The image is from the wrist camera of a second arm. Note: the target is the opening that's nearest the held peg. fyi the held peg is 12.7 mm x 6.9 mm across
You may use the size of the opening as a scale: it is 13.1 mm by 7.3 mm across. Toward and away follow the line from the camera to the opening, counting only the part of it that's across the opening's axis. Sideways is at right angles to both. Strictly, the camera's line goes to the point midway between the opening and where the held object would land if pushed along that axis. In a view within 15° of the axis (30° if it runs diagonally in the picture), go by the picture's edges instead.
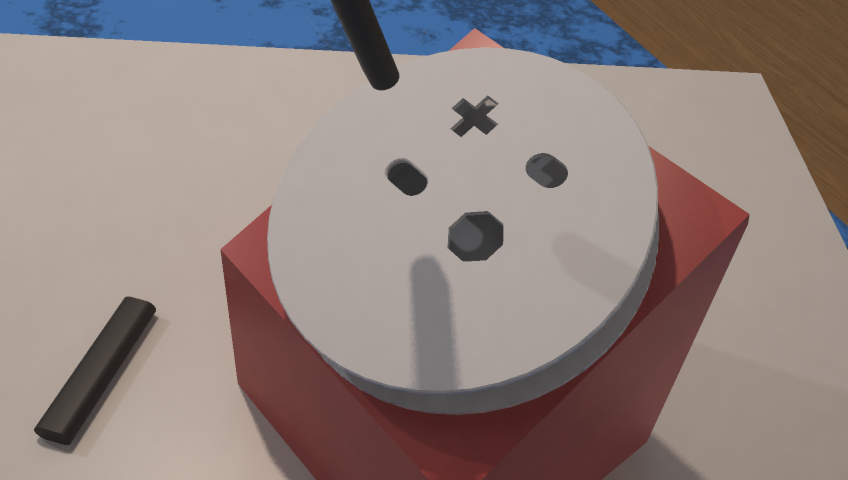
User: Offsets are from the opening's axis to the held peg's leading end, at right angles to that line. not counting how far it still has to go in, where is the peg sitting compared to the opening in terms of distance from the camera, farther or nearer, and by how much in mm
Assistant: farther, 1.3 mm
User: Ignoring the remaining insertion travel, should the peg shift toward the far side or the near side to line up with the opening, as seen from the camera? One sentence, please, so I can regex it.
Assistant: It should shift toward the near side.
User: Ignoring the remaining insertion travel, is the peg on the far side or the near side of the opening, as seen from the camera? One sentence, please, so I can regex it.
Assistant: It is on the far side.
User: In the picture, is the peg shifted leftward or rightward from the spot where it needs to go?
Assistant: It's shifted rightward.
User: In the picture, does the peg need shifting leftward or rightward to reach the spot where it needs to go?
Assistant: It needs shifting leftward.
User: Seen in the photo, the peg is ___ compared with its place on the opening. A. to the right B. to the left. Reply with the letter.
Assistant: A
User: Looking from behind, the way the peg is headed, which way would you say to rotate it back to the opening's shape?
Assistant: Counterclockwise.
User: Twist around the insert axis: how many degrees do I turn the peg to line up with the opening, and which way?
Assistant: 17°, counterclockwise
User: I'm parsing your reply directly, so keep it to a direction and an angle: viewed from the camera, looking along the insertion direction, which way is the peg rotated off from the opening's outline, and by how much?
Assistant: clockwise 17°
